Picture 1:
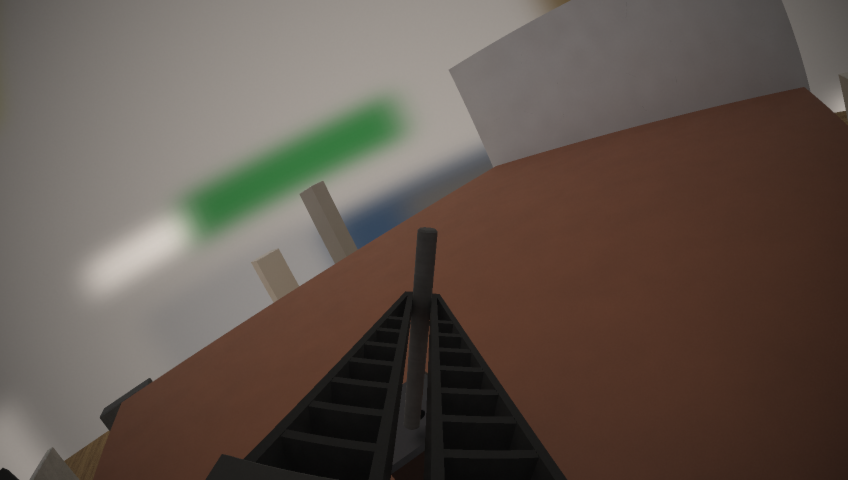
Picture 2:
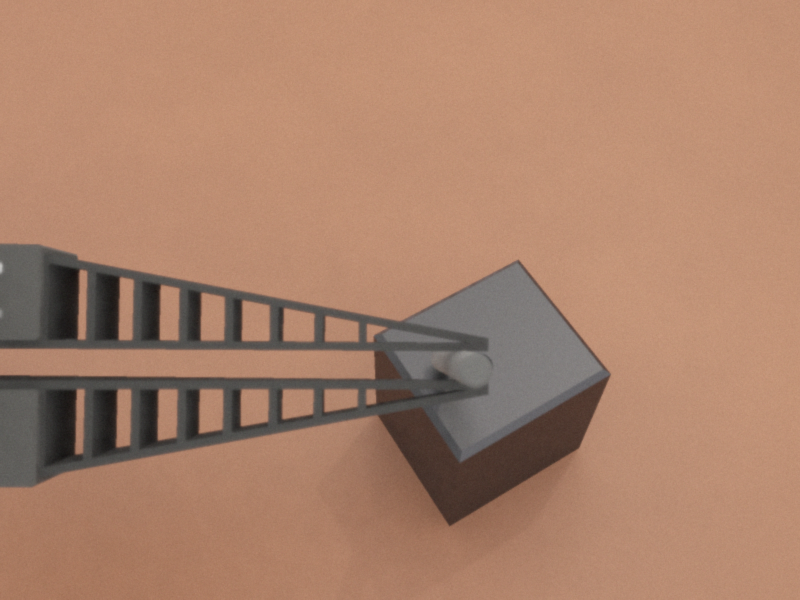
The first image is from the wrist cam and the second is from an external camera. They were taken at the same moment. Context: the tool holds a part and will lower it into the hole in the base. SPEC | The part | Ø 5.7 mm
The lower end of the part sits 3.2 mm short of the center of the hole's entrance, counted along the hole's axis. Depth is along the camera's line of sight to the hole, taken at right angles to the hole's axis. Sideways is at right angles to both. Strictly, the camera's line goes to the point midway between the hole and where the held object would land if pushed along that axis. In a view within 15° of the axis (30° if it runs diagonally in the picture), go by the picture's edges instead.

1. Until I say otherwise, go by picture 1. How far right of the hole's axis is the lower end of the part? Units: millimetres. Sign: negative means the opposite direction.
-3.7
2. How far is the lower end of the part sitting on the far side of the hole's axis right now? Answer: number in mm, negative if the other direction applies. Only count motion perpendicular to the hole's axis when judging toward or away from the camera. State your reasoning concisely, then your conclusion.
Picture 1: tip at (411, 425), hole at (416, 415)
Picture 2: tip at (442, 358), hole at (478, 365)
Let g be the gap along the axis, d the offset away from picture 1's camera, and s the offset to the right in picture 1
s ≈ -3.7 mm
In picture 1 it looks -2.2 mm out along the axis: 0.81 g + 0.59 d + 0.01 s = -2.2
In picture 2 it looks -8.7 mm across the axis (right is positive): 0.83 d + 0.56 s = -8.7
Solving: g = 3.1 mm, d = -8.0 mm
=> -8.0
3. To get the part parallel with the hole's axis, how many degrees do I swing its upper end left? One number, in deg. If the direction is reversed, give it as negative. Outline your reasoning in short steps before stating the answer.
Tip at (411, 425)
50 mm back along its center line: (422, 297)
If it were straight, that would be at (340, 311)
The difference has a component of 76.1 px right
At about 3.32 px/mm, that's 76.1 / 3.32 = 22.9 mm
Its upper end leans asin(22.9 / 50) = 27° that way, so its tip points left
=> 27
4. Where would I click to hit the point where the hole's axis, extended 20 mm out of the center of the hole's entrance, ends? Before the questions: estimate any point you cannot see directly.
(392, 377)
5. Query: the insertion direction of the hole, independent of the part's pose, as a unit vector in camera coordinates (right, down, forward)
[0.42, 0.88, 0.22]
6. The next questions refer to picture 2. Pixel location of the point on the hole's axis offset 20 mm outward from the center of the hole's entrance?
(485, 325)
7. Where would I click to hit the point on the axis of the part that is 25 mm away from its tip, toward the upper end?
(451, 362)
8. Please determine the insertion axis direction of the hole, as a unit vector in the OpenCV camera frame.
[0.00, 0.53, 0.85]
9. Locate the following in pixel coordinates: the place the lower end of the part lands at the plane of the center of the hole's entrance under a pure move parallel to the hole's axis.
(442, 365)
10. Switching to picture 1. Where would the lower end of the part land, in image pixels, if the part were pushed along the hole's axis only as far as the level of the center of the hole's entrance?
(415, 431)
